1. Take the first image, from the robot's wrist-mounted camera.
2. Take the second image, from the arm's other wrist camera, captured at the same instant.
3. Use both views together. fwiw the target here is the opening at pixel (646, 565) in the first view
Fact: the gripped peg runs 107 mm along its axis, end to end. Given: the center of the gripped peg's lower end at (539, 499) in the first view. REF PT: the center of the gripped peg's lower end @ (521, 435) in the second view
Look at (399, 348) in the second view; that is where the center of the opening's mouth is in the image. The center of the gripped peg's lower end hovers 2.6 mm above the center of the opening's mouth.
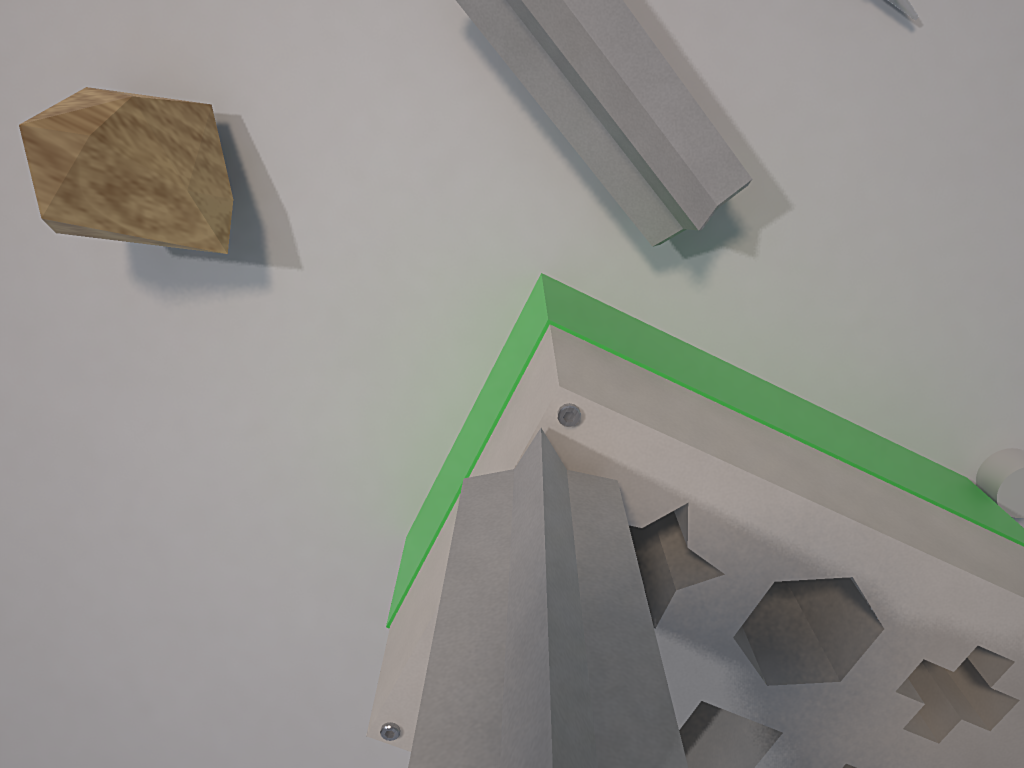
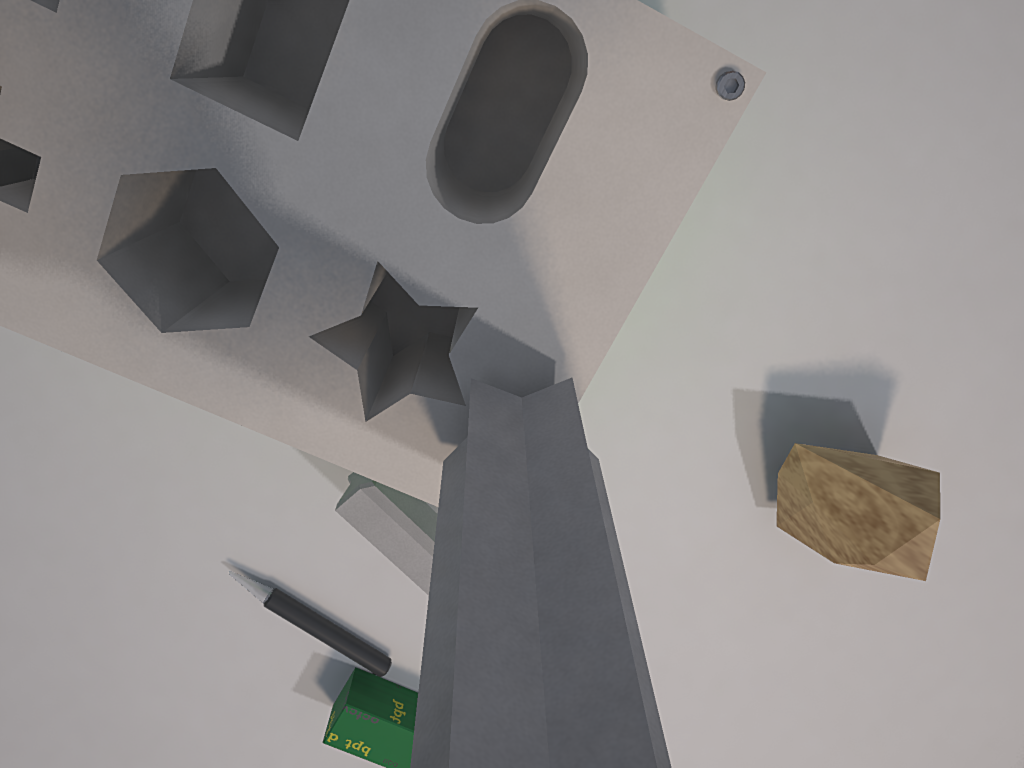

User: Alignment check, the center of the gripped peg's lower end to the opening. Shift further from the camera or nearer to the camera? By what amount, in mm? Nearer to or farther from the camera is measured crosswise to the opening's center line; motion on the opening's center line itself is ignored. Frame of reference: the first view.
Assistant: 26.7 mm further
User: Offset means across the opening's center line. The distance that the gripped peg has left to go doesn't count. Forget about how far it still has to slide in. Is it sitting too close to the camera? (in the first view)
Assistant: Yes
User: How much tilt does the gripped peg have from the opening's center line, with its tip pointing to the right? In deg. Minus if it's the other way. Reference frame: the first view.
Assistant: 1
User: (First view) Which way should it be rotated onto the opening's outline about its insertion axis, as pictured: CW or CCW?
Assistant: CW
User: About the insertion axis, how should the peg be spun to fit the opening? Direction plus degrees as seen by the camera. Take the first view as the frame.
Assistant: CW 26°
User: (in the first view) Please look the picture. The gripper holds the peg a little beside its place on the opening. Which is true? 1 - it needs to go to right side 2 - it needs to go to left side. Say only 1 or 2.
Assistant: 1
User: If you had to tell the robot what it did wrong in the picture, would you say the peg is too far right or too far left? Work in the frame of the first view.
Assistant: I'd say it's too far left.
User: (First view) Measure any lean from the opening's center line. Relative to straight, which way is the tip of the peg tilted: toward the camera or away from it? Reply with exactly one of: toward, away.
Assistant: away
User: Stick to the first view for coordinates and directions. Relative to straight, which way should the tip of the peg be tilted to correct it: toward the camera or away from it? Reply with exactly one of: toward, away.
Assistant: toward
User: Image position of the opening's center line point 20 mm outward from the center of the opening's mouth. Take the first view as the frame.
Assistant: (660, 614)
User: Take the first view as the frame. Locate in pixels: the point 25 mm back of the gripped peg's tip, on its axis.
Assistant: (541, 551)
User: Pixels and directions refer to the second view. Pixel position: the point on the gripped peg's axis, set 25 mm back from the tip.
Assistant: (525, 494)
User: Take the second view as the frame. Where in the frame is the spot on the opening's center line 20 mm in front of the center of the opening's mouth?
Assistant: (386, 380)
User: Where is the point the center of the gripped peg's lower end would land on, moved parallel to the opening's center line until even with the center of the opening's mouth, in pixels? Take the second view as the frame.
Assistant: (521, 431)
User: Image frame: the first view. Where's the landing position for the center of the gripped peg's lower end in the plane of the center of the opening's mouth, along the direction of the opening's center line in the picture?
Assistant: (539, 494)
